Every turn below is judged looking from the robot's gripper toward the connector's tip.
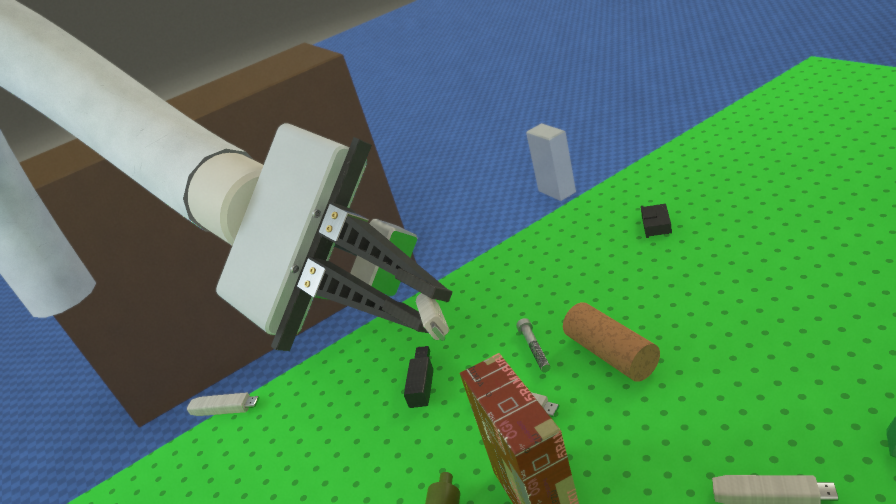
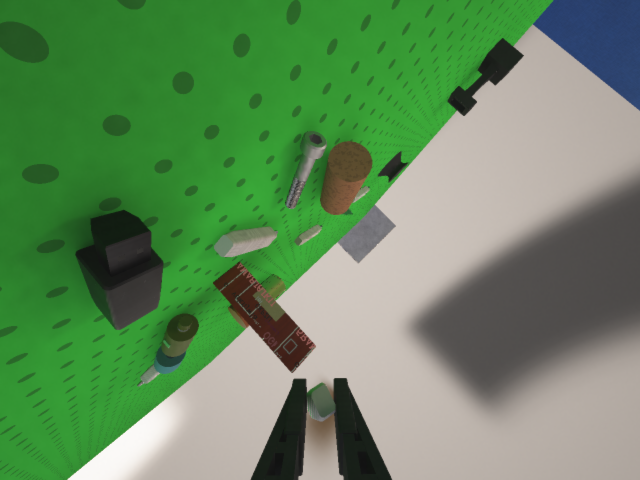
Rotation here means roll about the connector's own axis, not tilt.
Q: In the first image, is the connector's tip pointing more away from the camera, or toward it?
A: Toward
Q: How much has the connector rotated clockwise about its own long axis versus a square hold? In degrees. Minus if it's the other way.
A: -29
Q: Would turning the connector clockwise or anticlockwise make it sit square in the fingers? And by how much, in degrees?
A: 29° clockwise
